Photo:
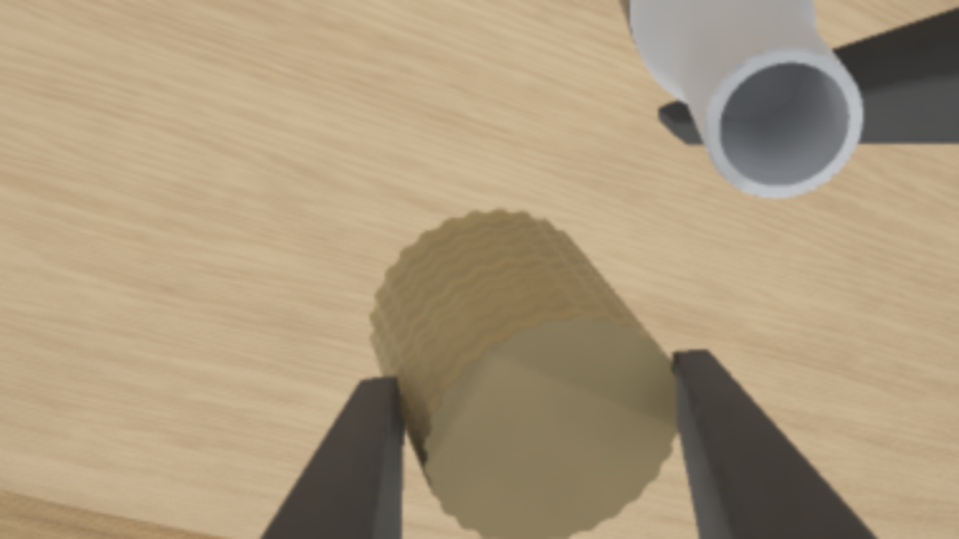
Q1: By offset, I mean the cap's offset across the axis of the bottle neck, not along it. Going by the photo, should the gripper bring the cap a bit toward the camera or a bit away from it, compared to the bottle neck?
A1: A bit toward the camera, 9.1 mm.

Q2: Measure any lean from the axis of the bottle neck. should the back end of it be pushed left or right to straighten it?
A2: left

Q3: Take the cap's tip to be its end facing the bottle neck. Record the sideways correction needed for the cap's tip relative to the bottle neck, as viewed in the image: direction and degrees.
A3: Right, 16°

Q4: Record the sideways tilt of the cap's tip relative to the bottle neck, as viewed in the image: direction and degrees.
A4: Left, 16°

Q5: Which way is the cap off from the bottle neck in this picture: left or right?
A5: left
